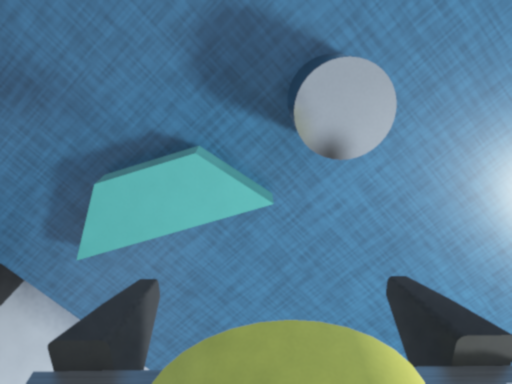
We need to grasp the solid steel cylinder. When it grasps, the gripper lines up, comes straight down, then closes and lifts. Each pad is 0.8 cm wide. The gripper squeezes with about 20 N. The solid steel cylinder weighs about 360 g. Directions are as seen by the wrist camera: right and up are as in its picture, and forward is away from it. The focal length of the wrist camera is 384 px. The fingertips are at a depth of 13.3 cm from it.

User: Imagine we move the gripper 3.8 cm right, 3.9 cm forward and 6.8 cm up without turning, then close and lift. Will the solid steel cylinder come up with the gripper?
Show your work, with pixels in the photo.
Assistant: Open fingertips: (266, 115) and (441, 114)
Their height above the table: 2.1 cm
Way in: clear.
The fingers overlap it by 1.2 cm from their tips.
Width at the pads: 4.2 cm
Once gripped, the pads press on it head-on.
Weight: about 360 g
Center of mass: (337, 104), 0.4 cm horizontally from the middle of where it's gripped
The pads can hold that.
Answer: Yes

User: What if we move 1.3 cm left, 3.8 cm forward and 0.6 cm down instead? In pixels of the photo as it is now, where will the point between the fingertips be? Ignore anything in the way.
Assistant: (240, 278)

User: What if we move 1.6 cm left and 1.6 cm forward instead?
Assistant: (229, 276)
